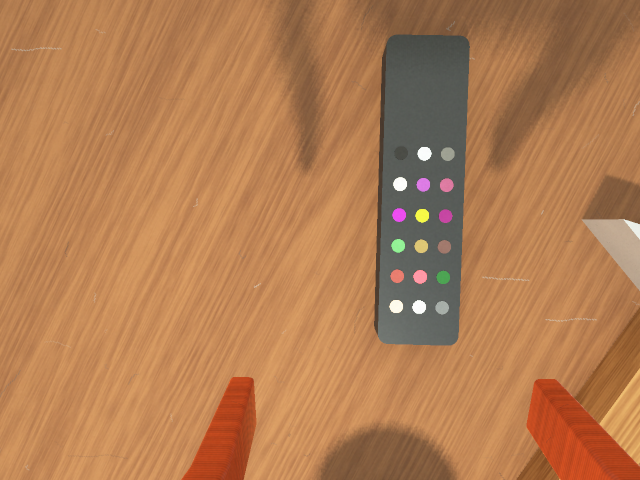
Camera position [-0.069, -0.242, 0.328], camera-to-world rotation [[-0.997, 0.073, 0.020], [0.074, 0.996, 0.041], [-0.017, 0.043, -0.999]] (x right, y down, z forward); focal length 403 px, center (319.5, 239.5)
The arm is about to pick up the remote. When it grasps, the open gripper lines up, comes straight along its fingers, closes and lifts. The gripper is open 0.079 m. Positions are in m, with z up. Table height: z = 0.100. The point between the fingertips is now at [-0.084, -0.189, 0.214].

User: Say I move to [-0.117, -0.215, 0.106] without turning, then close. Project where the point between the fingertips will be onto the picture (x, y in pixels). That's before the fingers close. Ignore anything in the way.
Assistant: [417, 264]

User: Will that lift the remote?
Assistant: Yes

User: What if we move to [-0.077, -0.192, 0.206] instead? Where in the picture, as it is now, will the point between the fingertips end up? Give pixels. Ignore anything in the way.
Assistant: [363, 382]

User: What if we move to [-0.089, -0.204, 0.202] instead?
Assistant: [397, 339]

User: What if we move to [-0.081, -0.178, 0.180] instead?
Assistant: [370, 390]

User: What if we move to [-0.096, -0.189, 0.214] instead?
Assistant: [432, 400]
